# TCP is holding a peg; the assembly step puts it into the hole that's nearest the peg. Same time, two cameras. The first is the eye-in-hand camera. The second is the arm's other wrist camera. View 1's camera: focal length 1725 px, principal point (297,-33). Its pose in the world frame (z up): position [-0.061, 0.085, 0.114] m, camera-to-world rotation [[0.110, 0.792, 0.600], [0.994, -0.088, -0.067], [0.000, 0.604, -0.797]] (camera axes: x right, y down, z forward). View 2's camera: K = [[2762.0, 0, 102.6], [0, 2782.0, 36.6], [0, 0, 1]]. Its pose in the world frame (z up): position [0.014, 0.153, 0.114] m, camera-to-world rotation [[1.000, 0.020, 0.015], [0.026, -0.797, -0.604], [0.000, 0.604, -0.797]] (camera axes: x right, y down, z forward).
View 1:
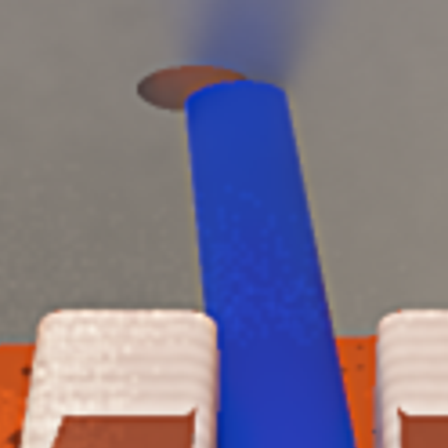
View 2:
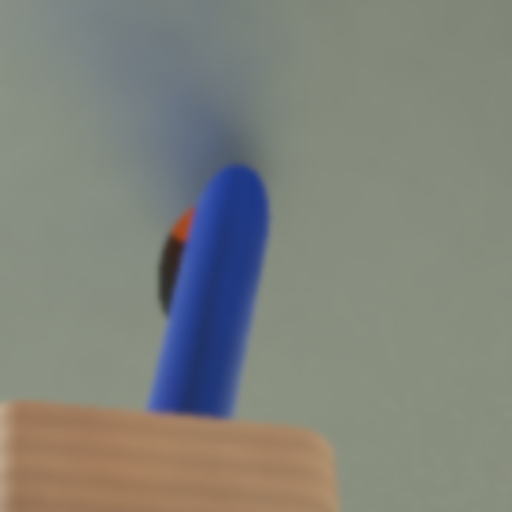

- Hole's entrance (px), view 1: (194,88)
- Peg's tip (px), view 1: (235,100)
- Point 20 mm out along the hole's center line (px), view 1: (179,299)
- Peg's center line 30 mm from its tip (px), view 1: (276,375)
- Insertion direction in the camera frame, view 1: [0.00, -0.60, 0.80]
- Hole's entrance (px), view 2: (206,270)
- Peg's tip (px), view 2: (229,230)
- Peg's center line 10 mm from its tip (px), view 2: (200,362)
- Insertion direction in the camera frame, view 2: [0.00, -0.60, 0.80]
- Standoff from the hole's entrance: 1 mm
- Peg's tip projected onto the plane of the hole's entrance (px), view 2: (228,221)
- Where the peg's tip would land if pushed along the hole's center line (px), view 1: (236,94)

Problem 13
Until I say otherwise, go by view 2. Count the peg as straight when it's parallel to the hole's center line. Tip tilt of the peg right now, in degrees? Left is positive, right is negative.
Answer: -9°

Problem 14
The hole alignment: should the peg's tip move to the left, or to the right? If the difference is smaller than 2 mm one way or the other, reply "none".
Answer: none

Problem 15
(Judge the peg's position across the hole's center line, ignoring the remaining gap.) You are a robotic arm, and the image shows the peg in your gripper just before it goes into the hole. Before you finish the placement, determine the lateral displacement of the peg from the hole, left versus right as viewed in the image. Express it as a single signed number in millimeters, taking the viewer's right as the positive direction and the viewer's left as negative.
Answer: +1 mm

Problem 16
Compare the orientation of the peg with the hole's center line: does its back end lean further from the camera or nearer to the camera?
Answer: Nearer

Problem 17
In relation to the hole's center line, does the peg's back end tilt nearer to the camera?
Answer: Yes

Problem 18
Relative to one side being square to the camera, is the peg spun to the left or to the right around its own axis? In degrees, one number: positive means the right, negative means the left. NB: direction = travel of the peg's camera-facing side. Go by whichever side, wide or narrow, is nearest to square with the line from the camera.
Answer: -1

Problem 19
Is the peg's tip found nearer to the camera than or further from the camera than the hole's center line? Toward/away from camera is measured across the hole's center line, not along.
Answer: Nearer

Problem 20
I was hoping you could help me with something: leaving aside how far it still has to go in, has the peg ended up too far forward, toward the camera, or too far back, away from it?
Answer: forward

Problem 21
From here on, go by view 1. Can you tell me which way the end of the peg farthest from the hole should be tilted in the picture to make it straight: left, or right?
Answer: Left

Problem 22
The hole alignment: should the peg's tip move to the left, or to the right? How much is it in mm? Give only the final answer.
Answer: Left, 3 mm

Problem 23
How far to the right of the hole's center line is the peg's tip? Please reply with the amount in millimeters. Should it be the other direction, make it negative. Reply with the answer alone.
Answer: +3
